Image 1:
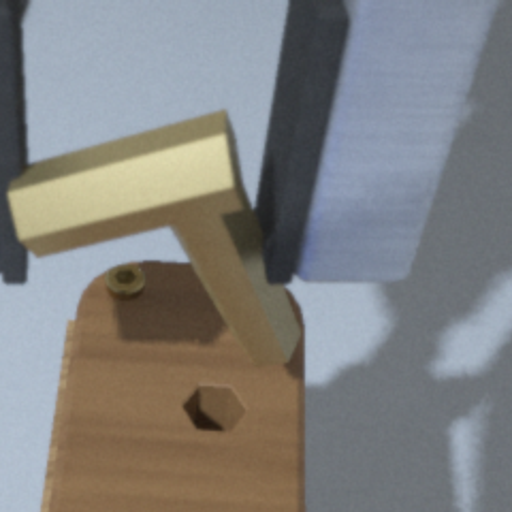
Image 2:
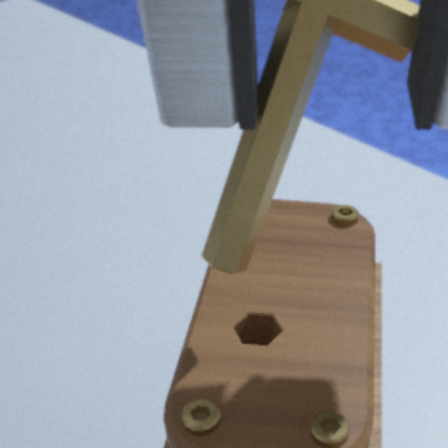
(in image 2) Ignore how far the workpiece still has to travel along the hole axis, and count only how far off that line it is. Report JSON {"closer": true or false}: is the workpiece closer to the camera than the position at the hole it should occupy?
{"closer": false}
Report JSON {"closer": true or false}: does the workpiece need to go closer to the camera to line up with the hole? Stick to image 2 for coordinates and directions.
{"closer": true}
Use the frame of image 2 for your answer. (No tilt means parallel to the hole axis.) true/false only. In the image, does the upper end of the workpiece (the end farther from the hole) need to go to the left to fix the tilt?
true
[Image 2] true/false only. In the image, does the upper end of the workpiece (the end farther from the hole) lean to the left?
false
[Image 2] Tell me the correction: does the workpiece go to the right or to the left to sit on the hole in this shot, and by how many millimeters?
To the right, 4.2 millimeters
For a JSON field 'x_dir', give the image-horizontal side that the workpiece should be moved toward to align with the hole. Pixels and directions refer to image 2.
right
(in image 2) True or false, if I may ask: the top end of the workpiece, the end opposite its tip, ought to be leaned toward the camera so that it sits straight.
True
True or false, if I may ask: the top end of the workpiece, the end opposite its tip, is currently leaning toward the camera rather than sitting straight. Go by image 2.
False
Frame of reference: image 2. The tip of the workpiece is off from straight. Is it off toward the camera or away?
toward
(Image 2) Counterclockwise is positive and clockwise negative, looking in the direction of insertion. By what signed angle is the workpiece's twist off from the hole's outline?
+6°
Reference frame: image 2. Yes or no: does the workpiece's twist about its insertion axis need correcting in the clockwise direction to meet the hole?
Yes
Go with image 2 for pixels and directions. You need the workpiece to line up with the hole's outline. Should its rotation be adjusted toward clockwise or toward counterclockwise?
It should be adjusted toward clockwise.
